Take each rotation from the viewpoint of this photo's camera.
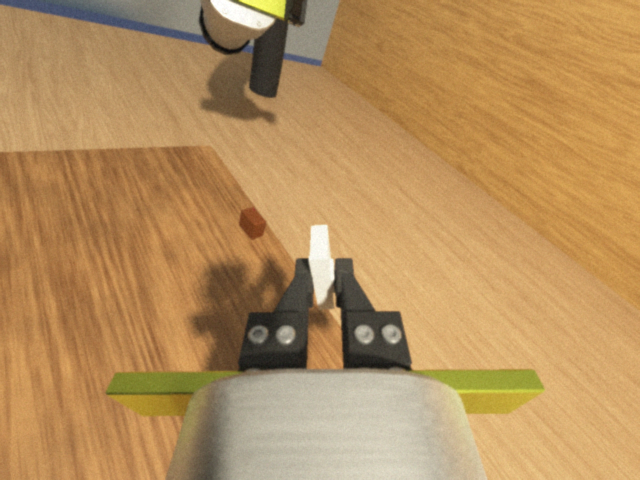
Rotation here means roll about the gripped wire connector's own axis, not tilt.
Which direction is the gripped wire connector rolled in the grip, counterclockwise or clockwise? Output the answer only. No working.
Counterclockwise

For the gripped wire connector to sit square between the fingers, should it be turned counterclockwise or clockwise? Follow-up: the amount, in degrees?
5.1° clockwise
